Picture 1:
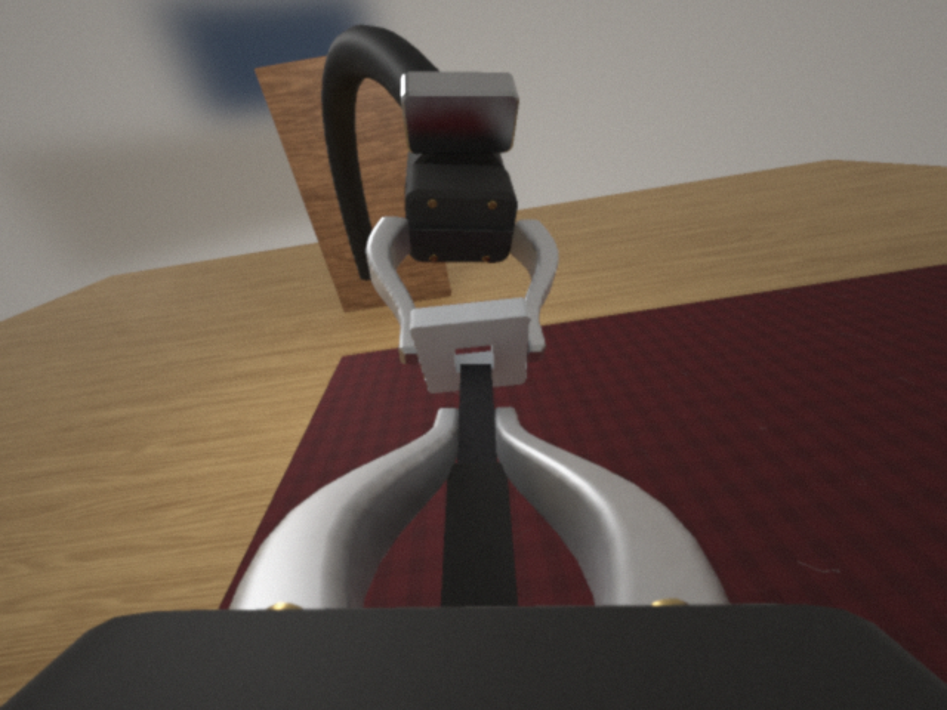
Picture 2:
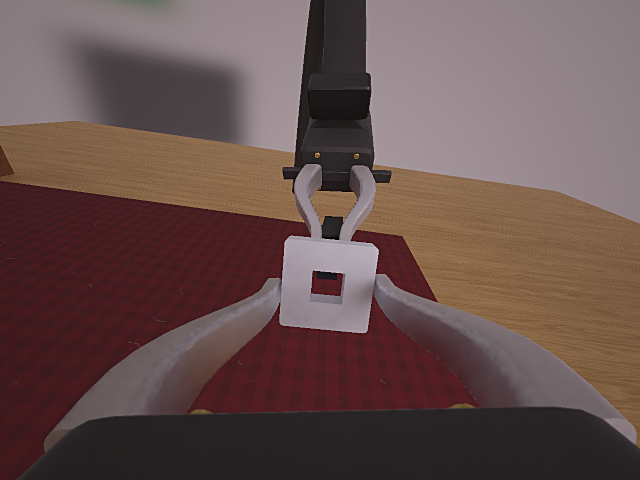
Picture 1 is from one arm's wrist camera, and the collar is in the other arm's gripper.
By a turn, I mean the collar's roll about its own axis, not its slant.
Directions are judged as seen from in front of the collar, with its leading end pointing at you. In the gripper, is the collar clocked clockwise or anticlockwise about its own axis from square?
Anticlockwise
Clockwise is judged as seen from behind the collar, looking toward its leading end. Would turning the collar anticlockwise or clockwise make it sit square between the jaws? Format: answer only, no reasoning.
Anticlockwise
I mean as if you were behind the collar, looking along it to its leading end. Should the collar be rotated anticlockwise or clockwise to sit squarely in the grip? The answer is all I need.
Anticlockwise
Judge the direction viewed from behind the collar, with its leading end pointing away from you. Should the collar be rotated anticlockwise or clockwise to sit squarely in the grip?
Anticlockwise
